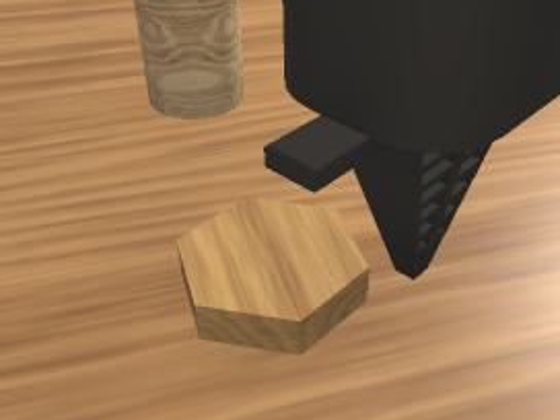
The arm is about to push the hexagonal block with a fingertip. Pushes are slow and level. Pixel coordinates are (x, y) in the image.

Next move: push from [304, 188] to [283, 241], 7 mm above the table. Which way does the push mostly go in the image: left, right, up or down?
down

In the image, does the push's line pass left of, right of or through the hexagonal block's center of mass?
Through it

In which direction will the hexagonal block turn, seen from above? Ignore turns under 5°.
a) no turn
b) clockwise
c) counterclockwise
a
